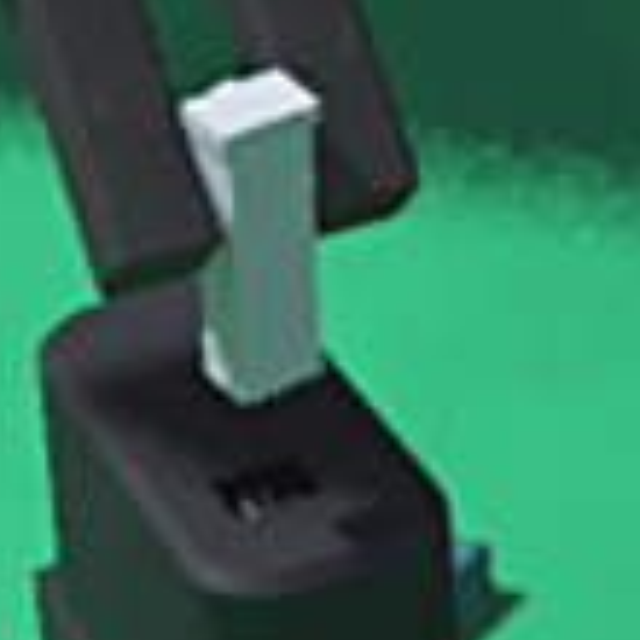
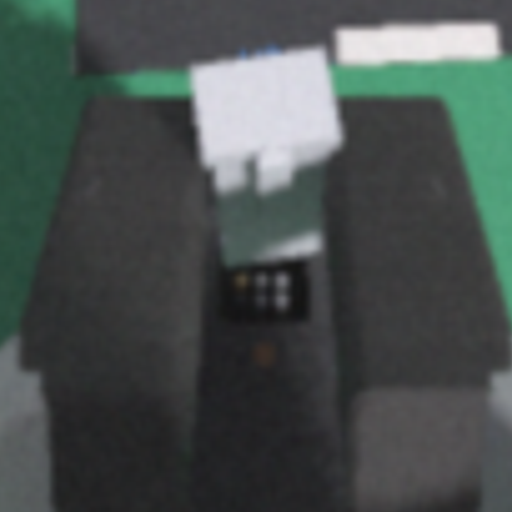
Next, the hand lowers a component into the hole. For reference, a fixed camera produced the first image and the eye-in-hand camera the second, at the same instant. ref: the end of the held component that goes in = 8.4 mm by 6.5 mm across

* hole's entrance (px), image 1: (265, 486)
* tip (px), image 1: (264, 374)
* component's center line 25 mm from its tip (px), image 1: (252, 139)
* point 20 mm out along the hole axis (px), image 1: (250, 299)
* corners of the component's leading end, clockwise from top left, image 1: (206, 373), (285, 342), (322, 374), (243, 406)
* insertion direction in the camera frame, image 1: [0.03, 0.94, 0.33]
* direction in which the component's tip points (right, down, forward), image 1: [0.00, 0.93, 0.37]
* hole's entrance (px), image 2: (264, 286)
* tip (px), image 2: (266, 223)
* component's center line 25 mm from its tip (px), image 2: (265, 120)
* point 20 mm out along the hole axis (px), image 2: (264, 236)
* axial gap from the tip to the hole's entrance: 14 mm
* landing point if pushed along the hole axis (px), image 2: (266, 258)
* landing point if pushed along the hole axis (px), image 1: (274, 501)
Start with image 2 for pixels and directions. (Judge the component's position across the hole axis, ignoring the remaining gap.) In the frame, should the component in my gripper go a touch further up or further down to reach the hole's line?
down
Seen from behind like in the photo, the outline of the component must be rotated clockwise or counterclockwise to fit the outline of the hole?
clockwise
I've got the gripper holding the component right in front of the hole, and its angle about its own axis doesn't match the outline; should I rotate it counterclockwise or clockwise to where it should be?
Rotate it 9° clockwise.
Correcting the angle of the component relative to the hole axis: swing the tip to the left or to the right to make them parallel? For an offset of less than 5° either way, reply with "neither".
neither
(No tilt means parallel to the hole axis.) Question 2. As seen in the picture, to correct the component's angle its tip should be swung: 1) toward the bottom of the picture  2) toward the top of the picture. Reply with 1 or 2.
2
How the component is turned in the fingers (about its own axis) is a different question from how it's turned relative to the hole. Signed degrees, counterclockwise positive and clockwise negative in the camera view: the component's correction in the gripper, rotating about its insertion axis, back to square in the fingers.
-9°
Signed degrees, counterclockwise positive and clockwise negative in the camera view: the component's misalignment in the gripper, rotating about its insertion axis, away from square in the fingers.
9°
